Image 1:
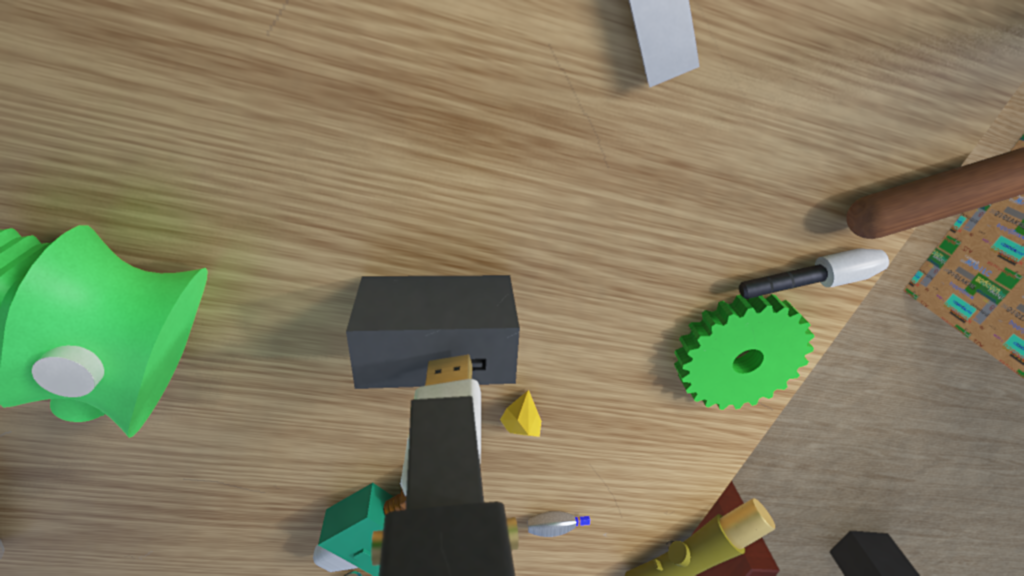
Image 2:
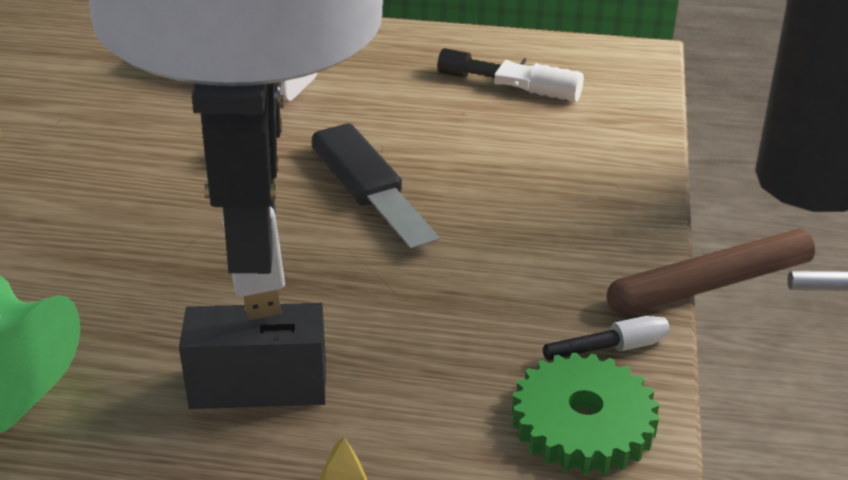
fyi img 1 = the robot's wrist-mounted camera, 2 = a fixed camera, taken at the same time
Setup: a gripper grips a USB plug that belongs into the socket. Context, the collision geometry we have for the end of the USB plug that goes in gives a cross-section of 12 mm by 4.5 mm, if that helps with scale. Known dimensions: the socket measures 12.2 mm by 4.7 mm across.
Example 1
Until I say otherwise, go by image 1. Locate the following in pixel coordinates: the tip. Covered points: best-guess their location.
[450, 363]

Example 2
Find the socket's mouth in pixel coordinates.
[466, 365]

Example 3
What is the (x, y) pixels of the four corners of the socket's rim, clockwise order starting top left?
[445, 359], [486, 358], [486, 370], [445, 371]

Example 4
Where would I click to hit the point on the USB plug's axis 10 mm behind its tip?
[448, 386]

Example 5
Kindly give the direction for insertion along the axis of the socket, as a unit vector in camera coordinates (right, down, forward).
[-0.11, -0.53, 0.84]

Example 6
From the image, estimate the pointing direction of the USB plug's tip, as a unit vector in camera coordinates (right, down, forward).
[-0.06, -0.52, 0.85]

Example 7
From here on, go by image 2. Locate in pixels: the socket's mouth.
[277, 328]

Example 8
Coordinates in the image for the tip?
[264, 313]

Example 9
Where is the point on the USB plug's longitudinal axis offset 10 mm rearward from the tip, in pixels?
[260, 291]

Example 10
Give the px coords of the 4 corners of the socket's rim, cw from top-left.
[260, 324], [295, 323], [294, 332], [259, 333]

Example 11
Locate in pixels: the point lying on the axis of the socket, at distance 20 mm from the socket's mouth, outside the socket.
[273, 284]

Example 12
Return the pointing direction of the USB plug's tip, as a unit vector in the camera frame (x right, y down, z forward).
[0.04, 0.81, 0.59]

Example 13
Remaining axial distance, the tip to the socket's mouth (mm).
4 mm

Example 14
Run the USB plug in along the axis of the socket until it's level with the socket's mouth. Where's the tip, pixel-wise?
[264, 321]

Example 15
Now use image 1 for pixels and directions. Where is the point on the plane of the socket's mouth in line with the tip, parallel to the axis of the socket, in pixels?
[450, 355]

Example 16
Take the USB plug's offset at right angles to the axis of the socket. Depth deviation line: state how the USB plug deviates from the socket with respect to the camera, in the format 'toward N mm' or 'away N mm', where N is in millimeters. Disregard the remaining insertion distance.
toward 4 mm

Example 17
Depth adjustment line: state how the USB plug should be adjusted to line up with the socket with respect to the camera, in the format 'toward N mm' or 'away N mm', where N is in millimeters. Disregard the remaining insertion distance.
away 4 mm

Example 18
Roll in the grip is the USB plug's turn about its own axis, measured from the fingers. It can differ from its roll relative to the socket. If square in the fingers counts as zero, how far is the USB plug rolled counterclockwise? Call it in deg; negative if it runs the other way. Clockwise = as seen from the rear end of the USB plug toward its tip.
+12

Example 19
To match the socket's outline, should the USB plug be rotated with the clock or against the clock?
with
